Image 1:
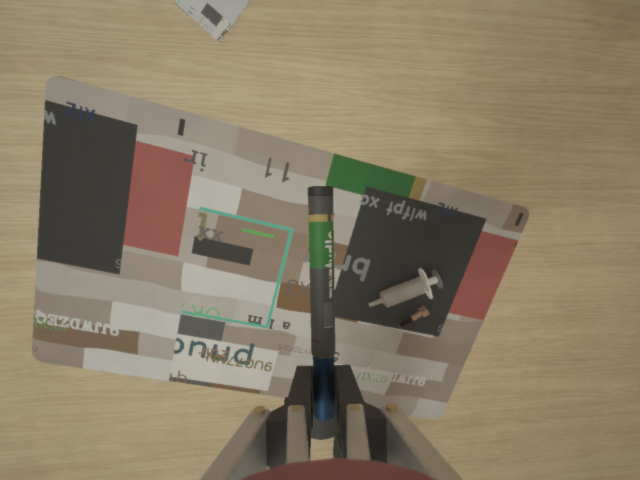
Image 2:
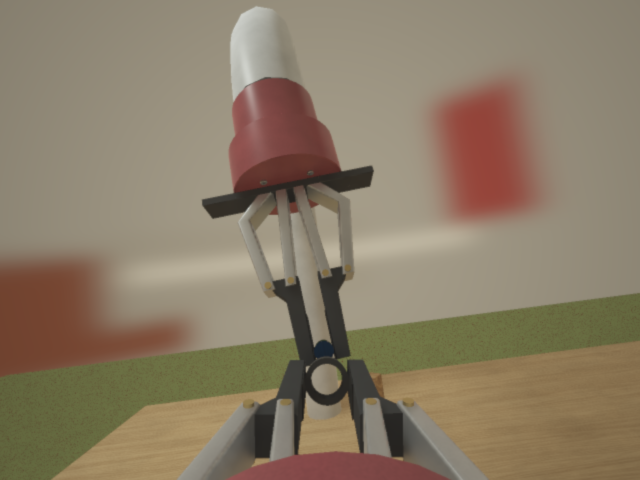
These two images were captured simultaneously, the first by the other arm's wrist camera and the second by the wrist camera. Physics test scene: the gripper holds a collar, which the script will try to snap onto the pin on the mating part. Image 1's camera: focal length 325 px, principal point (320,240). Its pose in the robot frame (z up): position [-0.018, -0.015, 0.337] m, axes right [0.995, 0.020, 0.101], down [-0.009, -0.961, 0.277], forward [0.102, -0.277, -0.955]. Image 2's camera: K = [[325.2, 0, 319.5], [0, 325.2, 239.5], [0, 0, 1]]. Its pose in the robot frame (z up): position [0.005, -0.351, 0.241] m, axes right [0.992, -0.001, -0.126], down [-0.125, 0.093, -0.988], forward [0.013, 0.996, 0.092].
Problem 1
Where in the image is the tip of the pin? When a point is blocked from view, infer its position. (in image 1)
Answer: (324,414)

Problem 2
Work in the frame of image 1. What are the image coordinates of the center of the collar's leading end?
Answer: (321,402)

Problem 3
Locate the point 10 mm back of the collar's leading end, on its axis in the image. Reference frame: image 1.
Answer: (321,418)

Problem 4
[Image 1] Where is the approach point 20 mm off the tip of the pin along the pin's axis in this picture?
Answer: (325,448)

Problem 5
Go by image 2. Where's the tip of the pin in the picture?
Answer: (323,351)

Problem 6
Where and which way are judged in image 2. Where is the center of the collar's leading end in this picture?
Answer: (326,378)

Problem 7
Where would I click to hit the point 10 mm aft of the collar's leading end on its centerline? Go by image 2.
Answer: (326,380)

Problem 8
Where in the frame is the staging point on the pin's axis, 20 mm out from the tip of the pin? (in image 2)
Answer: (324,352)

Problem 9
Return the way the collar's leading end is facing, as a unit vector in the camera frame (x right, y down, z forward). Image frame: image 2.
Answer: [0.01, 0.29, 0.96]

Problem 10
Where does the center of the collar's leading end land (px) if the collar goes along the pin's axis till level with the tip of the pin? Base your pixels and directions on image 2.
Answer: (326,377)

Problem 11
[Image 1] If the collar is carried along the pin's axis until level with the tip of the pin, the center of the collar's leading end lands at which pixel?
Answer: (321,399)

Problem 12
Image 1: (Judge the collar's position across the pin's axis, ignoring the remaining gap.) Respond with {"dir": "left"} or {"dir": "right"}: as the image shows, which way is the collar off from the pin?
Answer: {"dir": "left"}

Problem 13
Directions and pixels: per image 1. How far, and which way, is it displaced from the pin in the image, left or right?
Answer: 1.8 mm left

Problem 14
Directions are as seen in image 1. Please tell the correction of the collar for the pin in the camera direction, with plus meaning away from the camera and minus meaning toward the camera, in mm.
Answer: -14.3 mm

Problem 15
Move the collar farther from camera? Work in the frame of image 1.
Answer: No

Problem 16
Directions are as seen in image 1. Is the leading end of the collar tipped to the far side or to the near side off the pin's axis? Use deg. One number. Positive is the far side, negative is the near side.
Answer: 0
